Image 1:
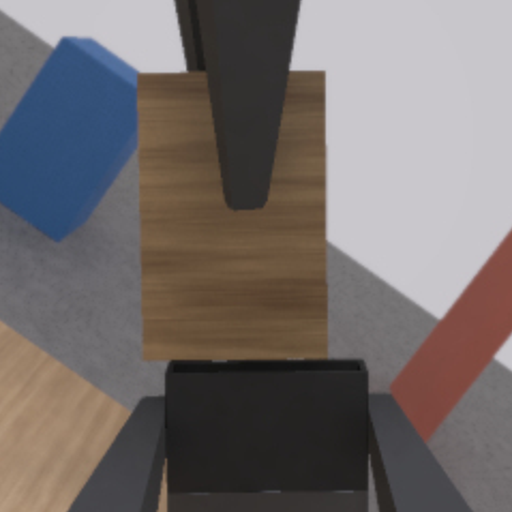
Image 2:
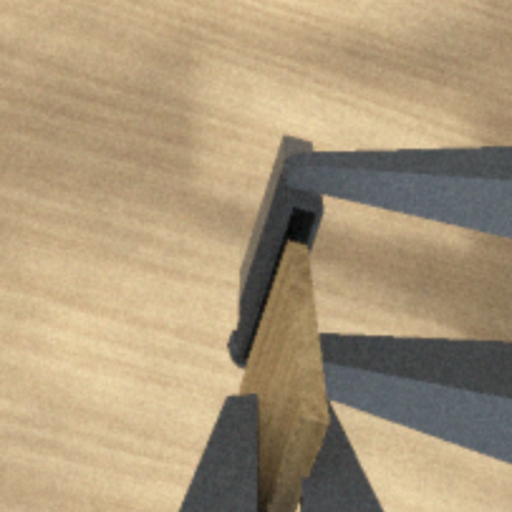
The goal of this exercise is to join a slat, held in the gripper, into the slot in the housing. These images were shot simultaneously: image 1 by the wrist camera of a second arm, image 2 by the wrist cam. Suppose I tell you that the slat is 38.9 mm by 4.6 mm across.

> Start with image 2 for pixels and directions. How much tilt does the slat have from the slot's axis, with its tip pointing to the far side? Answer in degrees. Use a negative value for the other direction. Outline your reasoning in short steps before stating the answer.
If it were straight, the slat would be seen about 31° from end-on
It's seen about 31° from end-on
Its back end leans 31 - 31 = 0°
So: 0

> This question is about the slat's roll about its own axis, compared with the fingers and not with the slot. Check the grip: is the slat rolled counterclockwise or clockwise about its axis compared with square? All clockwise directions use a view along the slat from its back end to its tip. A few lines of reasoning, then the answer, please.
Across its tip, its midline runs from (262,315) to (282,320)
Square in the fingers, that would run from (262,318) to (282,318)
So it's rolled about 18° clockwise
So: clockwise

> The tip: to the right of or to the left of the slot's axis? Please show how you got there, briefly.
Tip at (272,318), slot at (279,287)
Gap along the axis ≈ 2.4 mm
Pushed straight in, it lands at (272,312)
Its miss has a component of 7.7 px left
Scale that way ≈ 4.41 px/mm
Offset = 7.7 / 4.41 = 1.7 mm
So: left

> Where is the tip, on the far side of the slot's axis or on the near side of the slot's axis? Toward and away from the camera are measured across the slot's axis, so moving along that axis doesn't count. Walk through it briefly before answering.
Image 2: tip at (272,318), slot at (279,287)
Image 1: tip at (235,356), slot at (266,366)
Let g be the gap along the axis, d the offset away from image 2's camera, and s the offset to the right in image 2
s ≈ -1.7 mm
In image 2 it looks 6.6 mm out along the axis: 0.48 g + 0.87 d + 0.01 s = 6.6
In image 1 it looks 2.2 mm out along the axis: 0.94 g - 0.11 d - 0.33 s = 2.2
Solving: g = 2.5 mm, d = 6.2 mm
So: far side

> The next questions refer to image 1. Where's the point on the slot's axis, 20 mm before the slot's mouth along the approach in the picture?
(265,274)

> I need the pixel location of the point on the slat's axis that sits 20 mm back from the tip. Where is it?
(234,263)

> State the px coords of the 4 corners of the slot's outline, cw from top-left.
(174,363), (357,360), (360,370), (171,372)

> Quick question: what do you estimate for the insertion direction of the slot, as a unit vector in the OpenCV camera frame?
[0.01, 1.00, 0.05]

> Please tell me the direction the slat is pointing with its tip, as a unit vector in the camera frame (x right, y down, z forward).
[0.01, 1.00, 0.05]

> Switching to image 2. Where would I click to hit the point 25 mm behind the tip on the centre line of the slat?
(274,385)

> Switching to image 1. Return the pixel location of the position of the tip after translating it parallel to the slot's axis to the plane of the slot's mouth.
(235,367)

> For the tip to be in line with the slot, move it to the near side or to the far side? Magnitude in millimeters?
0.2 mm to the far side
